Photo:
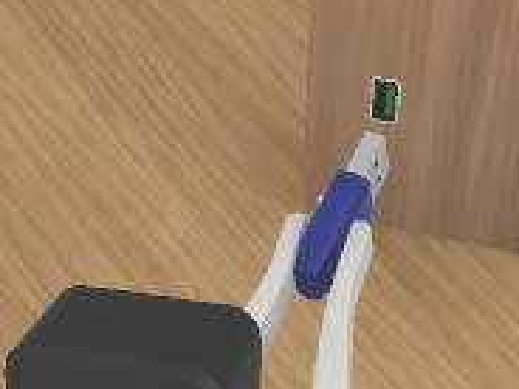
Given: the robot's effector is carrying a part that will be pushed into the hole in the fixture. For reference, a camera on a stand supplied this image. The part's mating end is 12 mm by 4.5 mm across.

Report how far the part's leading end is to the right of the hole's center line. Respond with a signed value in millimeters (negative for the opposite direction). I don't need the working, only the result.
1.6
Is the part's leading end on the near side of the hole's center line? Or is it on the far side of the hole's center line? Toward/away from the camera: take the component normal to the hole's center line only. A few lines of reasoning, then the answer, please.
Leading end at [378, 149], hole at [384, 101]
Gap along the axis ≈ 10.5 mm
Pushed straight in, it lands at [388, 115]
Its miss has a component of 12.7 px to the far side
Scale that way ≈ 3.16 px/mm
Offset = 12.7 / 3.16 = 4.0 mm
=> far side
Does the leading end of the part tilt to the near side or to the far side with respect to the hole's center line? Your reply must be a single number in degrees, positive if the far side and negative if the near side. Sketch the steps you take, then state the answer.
If it were straight, the part would be seen about 48° from end-on
It's seen about 58° from end-on
Its rear end leans 58 - 48 = 10° to the far side, so its leading end points to the near side
=> -10
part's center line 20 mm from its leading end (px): [340, 221]
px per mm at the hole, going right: 4.6
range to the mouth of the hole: 43.9 cm
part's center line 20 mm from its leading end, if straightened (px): [358, 218]
